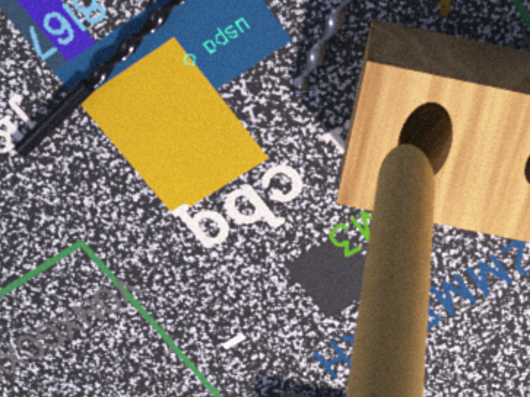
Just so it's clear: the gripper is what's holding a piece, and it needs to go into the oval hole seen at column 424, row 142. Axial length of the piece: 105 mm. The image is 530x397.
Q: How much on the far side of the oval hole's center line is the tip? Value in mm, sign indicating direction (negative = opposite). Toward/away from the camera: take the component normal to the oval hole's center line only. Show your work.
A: Tip at [405, 188], oval hole at [424, 142]
Gap along the axis ≈ 40.8 mm
Pushed straight in, it lands at [407, 107]
Its miss has a component of 35.0 px to the near side
Scale that way ≈ 4.05 px/mm
Offset = 35.0 / 4.05 = 8.6 mm
Final answer: -8.6
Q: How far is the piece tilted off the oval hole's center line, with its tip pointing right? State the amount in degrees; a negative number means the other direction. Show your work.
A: Tip at [405, 188]
50 mm back along its center line: [389, 350]
If it were straight, that would be at [402, 332]
The difference has a component of 13.2 px left
At about 6.42 px/mm, that's 13.2 / 6.42 = 2.1 mm
Its rear end leans asin(2.1 / 50) = 2° that way, so its tip points right
Final answer: 2
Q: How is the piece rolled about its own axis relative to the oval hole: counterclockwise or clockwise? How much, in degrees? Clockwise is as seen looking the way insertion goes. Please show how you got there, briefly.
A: Across its tip, its midline runs from [377, 187] to [434, 189]
Matched to the oval hole, that would run from [377, 182] to [434, 194]
So it's rolled about 12° counterclockwise
Final answer: 12 degrees counterclockwise
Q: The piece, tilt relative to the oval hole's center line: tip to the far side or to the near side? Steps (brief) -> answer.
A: Tip at [405, 188]
50 mm back along its center line: [389, 350]
If it were straight, that would be at [402, 332]
The difference has a component of 19.1 px to the far side
At about 5.35 px/mm, that's 19.1 / 5.35 = 3.6 mm
Its rear end leans asin(3.6 / 50) = 4° that way, so its tip points to the near side
Final answer: Near side
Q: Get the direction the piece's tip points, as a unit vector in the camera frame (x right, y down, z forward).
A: [0.07, -0.52, 0.85]
